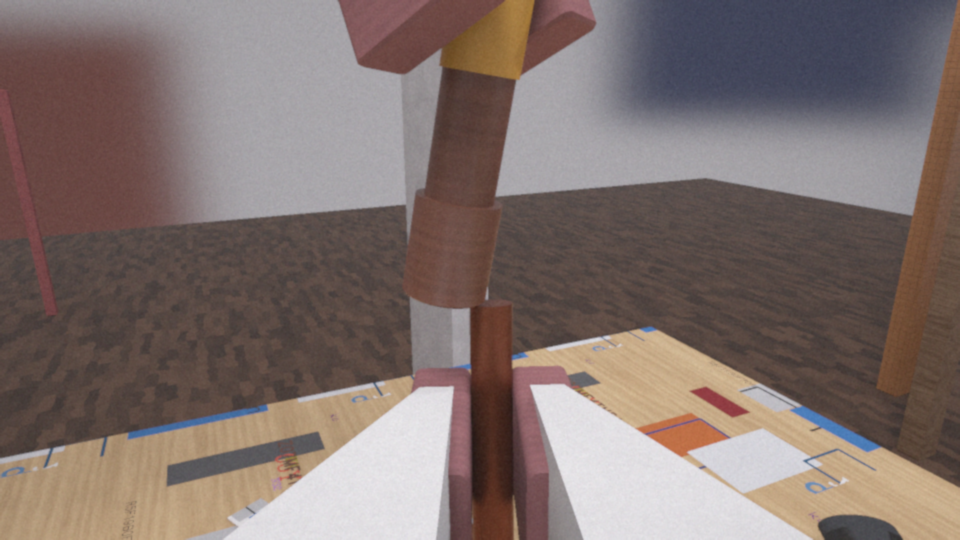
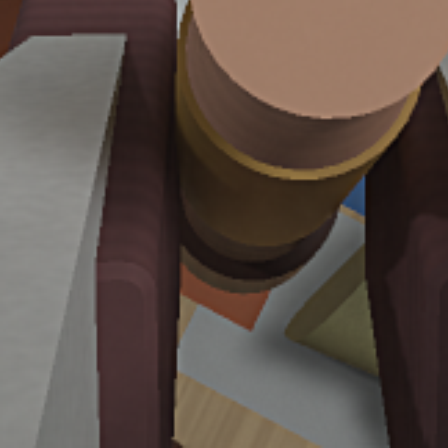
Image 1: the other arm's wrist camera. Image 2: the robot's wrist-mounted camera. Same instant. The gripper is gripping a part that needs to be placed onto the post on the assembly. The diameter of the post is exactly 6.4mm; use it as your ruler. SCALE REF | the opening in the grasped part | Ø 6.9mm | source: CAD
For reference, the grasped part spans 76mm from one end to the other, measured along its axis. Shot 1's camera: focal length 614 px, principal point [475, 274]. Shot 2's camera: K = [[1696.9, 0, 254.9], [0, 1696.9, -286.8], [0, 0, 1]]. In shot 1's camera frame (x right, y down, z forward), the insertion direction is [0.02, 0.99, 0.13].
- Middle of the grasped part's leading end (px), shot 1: [443, 293]
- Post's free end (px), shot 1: [490, 302]
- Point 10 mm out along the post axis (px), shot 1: [489, 235]
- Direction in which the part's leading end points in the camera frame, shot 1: [-0.17, 0.94, 0.31]
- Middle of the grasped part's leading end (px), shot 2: [244, 209]
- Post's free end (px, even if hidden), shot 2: [185, 139]
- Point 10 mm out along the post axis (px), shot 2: [182, 155]
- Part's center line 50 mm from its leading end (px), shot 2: [283, 100]
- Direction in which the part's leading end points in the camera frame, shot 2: [-0.05, 0.38, 0.92]
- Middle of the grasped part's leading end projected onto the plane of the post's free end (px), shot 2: [244, 206]
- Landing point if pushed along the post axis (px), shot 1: [444, 304]
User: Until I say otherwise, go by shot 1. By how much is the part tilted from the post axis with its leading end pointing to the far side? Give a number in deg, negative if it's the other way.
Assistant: 10.8
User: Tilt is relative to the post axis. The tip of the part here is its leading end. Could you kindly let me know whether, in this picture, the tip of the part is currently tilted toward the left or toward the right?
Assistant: The tip is tilted toward the left.
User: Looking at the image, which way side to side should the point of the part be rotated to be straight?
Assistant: Right
